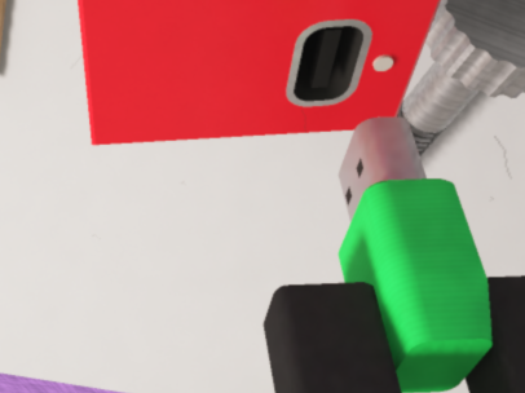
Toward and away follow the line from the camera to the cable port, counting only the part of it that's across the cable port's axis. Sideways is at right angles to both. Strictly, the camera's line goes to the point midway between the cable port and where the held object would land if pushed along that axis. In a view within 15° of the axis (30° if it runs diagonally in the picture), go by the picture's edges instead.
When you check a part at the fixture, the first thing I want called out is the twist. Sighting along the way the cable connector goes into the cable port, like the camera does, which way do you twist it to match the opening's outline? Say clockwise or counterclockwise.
counterclockwise
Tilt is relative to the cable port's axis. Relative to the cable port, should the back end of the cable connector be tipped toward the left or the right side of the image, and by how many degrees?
Toward the left side, 2 degrees
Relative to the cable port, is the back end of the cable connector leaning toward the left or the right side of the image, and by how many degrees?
Toward the right side, 2 degrees
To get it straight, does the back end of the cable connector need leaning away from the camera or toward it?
Away from the camera
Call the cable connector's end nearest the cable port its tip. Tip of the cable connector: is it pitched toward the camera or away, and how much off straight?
Away, 2°
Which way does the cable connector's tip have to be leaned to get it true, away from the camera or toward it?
Toward
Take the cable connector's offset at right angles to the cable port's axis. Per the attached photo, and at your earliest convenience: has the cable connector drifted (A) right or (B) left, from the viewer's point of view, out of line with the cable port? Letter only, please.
A
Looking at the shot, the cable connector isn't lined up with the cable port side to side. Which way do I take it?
Left
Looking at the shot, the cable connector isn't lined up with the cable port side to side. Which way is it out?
Right
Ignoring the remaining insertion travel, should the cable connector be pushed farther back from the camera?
No.
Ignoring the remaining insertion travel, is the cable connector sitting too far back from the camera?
Yes.
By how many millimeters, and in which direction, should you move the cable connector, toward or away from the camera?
7.2 mm toward the camera
